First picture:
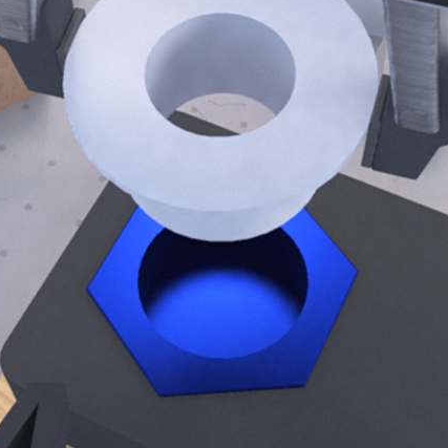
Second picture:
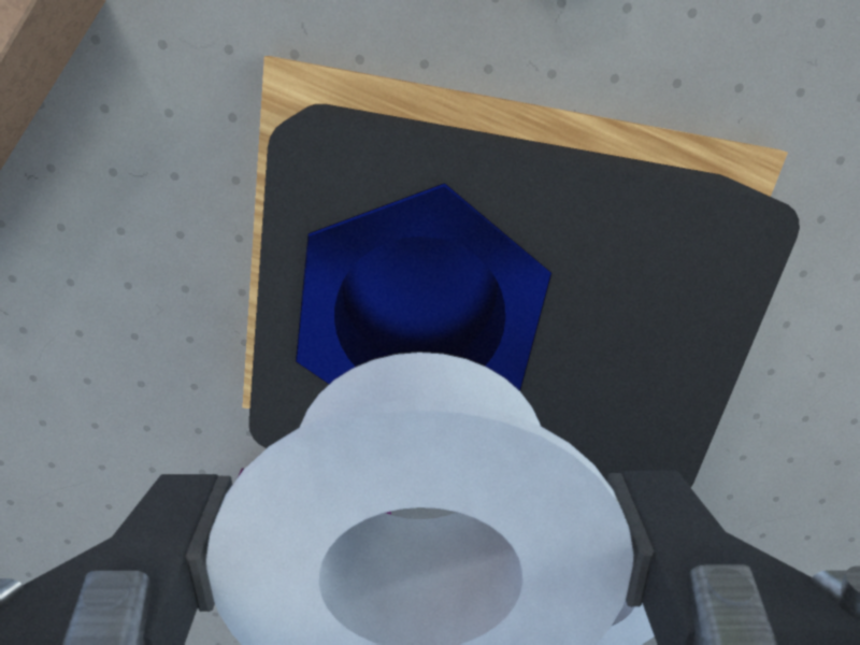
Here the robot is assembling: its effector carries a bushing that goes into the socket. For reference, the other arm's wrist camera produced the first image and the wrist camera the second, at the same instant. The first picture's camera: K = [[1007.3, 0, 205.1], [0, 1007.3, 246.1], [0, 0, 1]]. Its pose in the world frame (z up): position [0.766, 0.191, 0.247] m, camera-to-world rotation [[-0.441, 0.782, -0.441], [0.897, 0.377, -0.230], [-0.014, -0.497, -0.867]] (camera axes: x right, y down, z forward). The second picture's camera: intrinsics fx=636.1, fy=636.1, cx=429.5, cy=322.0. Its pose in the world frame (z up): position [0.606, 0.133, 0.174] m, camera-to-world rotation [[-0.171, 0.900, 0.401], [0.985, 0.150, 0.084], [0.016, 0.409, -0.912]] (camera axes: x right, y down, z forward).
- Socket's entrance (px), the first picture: (222, 279)
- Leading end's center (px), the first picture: (222, 148)
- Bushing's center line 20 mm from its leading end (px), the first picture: (220, 86)
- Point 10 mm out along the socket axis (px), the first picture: (222, 258)
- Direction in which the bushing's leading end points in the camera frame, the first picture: [0.03, 0.45, 0.89]
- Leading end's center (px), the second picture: (420, 459)
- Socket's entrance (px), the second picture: (420, 319)
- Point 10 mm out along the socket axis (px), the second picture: (420, 337)
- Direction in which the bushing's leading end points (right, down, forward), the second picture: [-0.02, -0.46, 0.89]
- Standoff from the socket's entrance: 53.5 mm
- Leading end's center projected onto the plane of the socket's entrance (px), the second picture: (420, 321)
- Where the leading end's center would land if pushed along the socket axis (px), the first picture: (222, 281)
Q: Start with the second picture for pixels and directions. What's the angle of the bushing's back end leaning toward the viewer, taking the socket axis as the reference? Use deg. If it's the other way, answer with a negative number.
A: -3
